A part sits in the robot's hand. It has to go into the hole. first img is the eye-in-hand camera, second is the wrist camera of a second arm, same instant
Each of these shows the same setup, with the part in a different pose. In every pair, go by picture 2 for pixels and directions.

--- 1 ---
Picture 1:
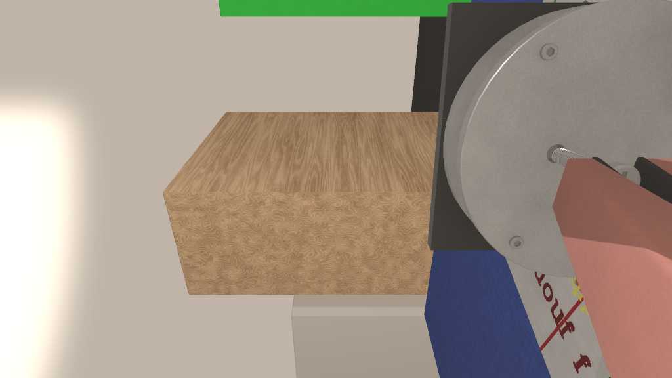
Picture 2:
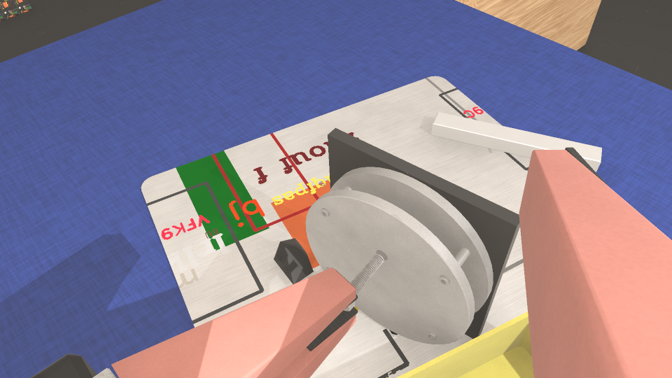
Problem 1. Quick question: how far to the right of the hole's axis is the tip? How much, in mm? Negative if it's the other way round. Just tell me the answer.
0.0
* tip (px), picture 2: (379, 258)
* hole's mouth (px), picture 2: (381, 255)
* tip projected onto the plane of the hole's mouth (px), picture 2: (381, 255)
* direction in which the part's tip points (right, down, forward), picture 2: [0.61, -0.59, 0.53]

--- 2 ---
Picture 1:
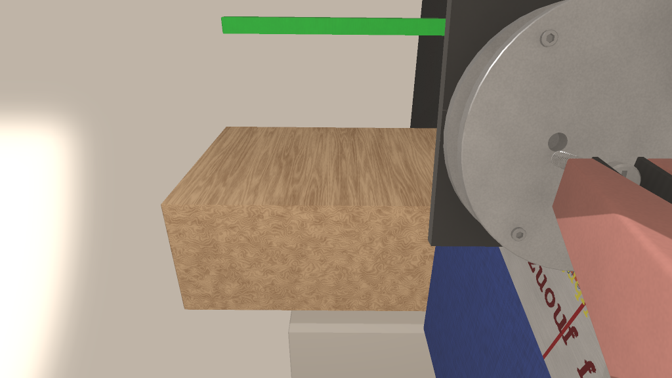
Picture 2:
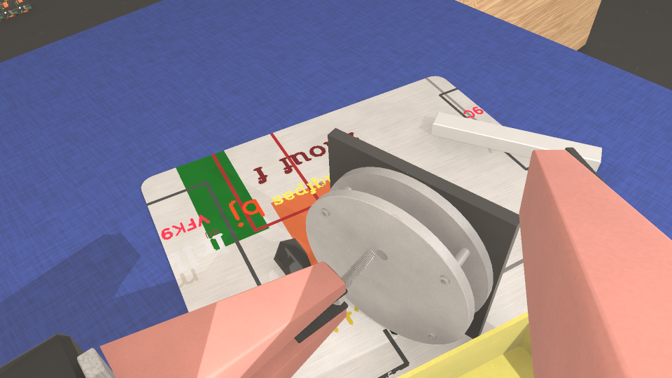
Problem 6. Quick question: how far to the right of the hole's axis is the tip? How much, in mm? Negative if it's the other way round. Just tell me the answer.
-5.1
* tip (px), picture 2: (370, 253)
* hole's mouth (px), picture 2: (381, 255)
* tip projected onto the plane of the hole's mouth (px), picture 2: (373, 250)
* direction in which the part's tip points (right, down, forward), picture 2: [0.61, -0.59, 0.53]

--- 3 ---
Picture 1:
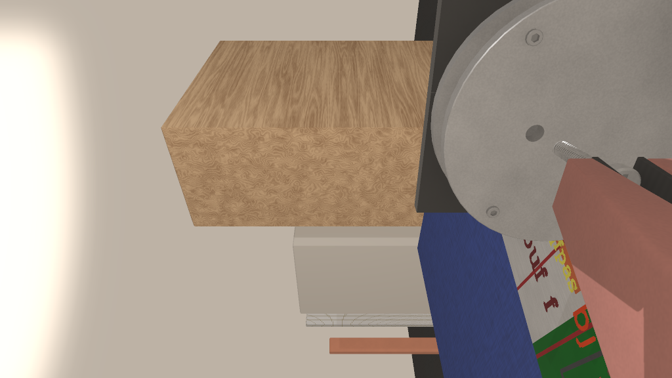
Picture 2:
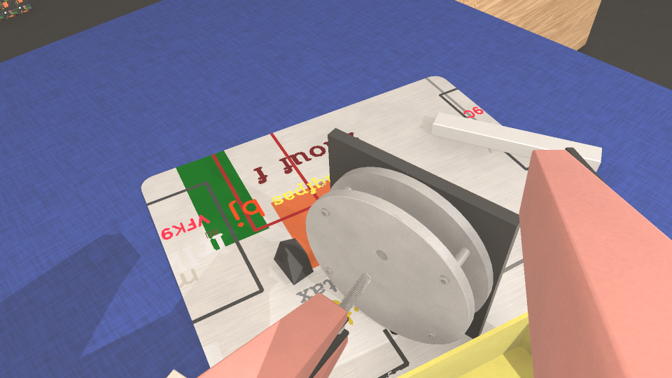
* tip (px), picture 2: (366, 276)
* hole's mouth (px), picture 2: (381, 255)
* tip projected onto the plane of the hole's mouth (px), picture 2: (381, 259)
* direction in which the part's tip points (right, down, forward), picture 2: [0.55, -0.62, 0.56]

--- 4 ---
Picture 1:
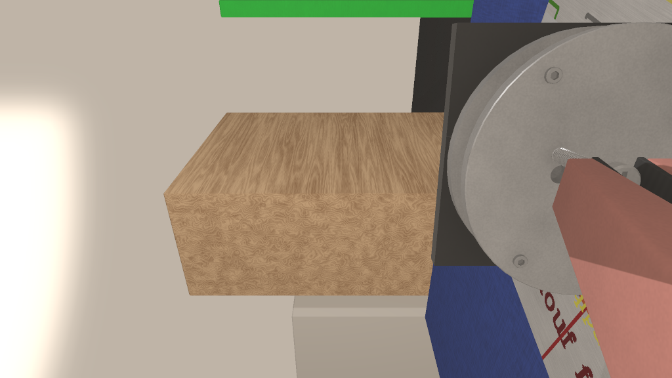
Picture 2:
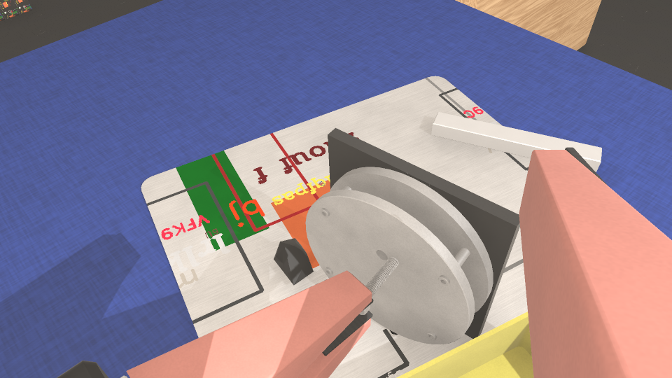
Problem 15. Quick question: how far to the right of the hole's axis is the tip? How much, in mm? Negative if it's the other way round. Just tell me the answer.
6.5
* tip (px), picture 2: (394, 260)
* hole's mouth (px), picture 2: (381, 255)
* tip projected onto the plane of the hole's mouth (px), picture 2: (394, 260)
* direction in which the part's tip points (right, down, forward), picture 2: [0.61, -0.59, 0.53]

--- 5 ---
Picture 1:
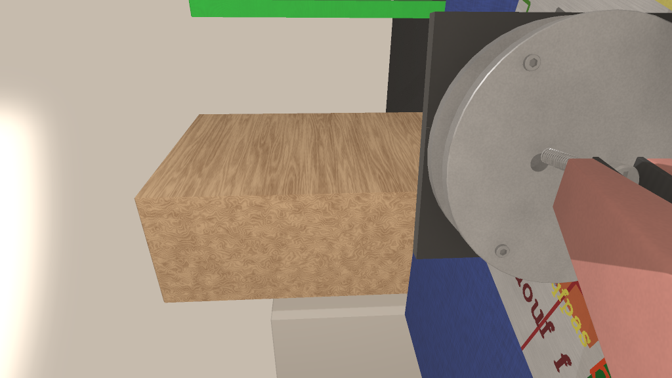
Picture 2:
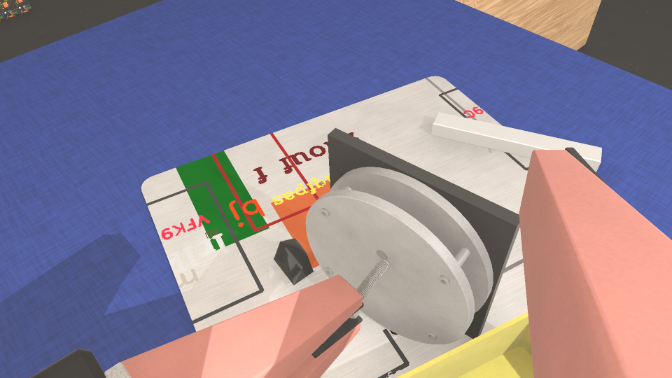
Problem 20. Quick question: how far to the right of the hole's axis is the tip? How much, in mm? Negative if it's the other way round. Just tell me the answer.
3.6
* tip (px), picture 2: (384, 262)
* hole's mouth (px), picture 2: (381, 255)
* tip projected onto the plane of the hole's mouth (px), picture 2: (387, 259)
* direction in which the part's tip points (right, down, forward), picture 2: [0.60, -0.64, 0.48]
